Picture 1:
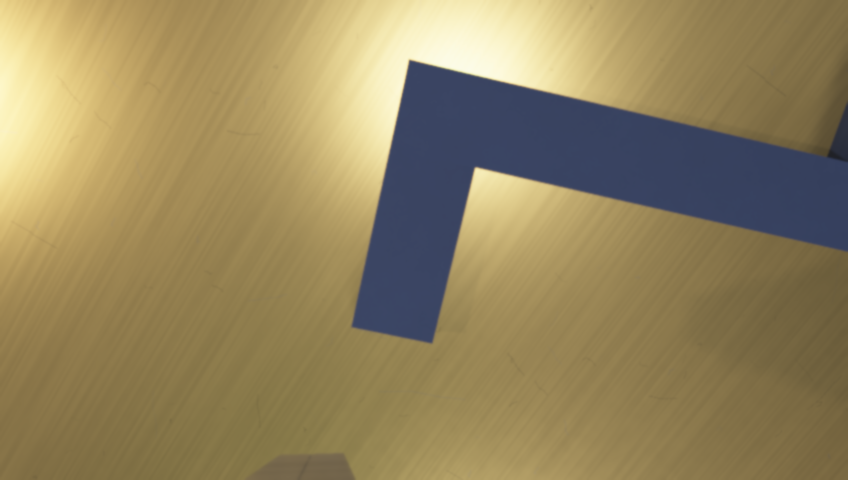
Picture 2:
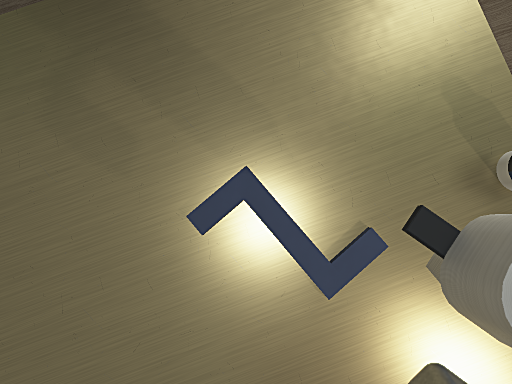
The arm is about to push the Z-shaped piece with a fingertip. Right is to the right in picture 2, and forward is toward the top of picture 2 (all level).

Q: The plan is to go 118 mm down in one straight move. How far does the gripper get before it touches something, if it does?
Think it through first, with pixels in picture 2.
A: Path of the gripper's tip: (436, 263) to (373, 247)
Height above the table: 99 mm to -19 mm
After 90 mm, a finger hits the Z-shaped piece at (378, 252).
Answer: About 90 mm
